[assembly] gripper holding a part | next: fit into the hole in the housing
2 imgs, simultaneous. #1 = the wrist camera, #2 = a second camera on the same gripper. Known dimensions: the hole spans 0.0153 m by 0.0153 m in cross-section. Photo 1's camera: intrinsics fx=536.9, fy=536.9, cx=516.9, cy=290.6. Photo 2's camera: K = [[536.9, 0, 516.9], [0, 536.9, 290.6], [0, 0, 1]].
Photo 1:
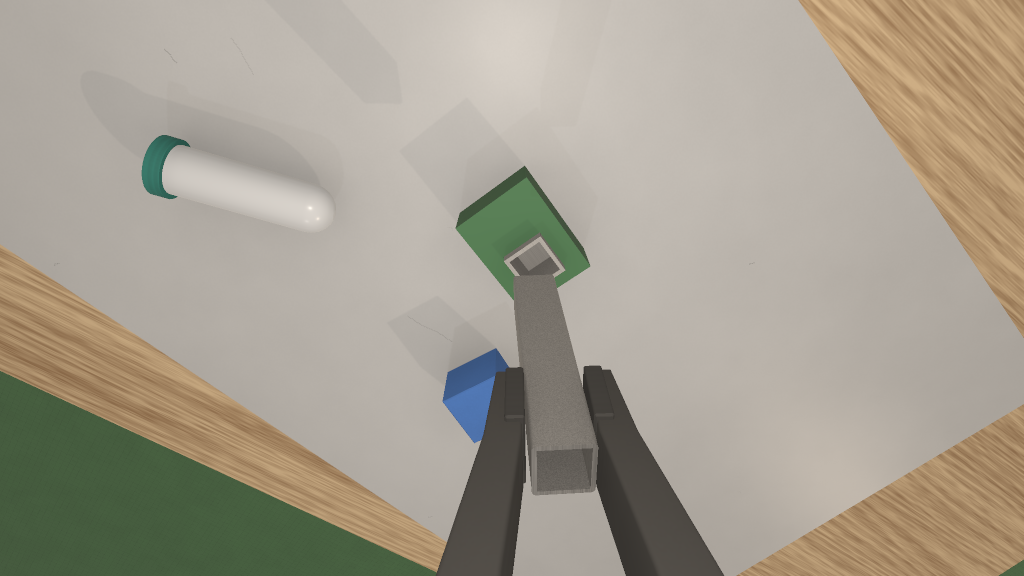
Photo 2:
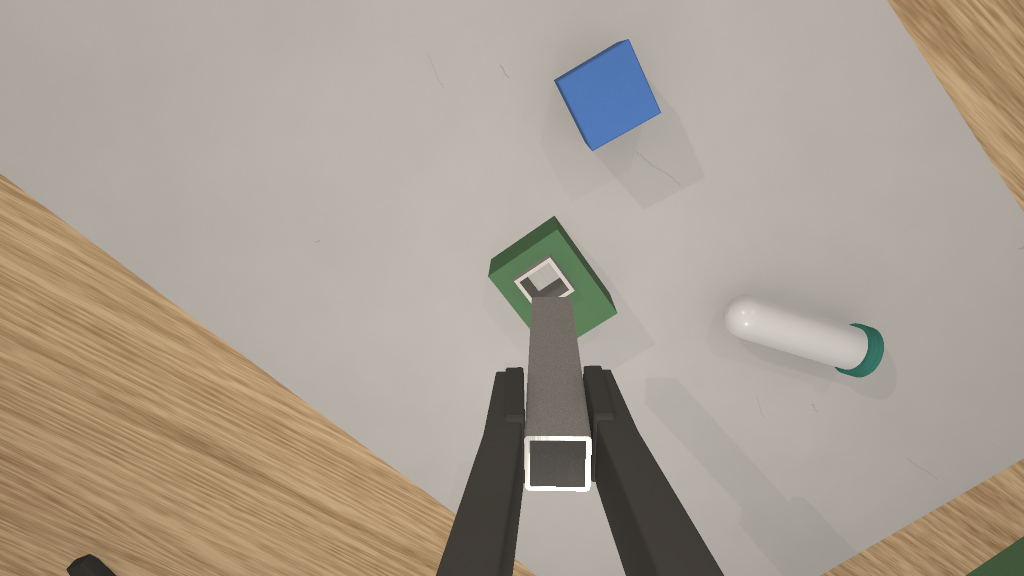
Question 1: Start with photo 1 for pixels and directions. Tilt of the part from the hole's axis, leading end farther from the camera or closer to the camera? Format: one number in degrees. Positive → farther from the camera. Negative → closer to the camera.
-3
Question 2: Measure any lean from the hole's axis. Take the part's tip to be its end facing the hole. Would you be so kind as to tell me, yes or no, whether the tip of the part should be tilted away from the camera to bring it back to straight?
Yes
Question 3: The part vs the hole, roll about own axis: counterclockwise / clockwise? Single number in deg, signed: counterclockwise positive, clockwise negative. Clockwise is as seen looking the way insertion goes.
-35
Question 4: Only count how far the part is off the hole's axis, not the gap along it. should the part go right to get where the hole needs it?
yes
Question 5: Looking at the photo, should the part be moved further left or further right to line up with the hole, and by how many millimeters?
Further right, 1.7 mm
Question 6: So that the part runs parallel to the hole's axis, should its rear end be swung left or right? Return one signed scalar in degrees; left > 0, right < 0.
2
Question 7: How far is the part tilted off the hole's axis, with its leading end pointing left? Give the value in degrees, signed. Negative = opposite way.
2
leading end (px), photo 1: (533, 293)
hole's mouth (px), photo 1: (534, 265)
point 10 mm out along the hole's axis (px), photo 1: (536, 275)
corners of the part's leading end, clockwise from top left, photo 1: (513, 276), (554, 274), (553, 310), (514, 311)
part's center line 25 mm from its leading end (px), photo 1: (539, 328)
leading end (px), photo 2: (551, 315)
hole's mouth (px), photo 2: (544, 286)
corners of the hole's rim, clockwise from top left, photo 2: (519, 282), (549, 262), (569, 289), (539, 308)
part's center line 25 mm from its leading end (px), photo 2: (552, 344)
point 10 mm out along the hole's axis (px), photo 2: (545, 295)
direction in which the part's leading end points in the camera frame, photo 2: [0.04, -0.34, 0.94]
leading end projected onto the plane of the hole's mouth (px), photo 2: (548, 287)
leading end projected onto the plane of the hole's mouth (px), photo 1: (530, 264)
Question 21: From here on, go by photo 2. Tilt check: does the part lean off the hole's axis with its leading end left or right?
right
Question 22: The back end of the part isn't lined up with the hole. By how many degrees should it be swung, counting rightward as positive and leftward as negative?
+2°
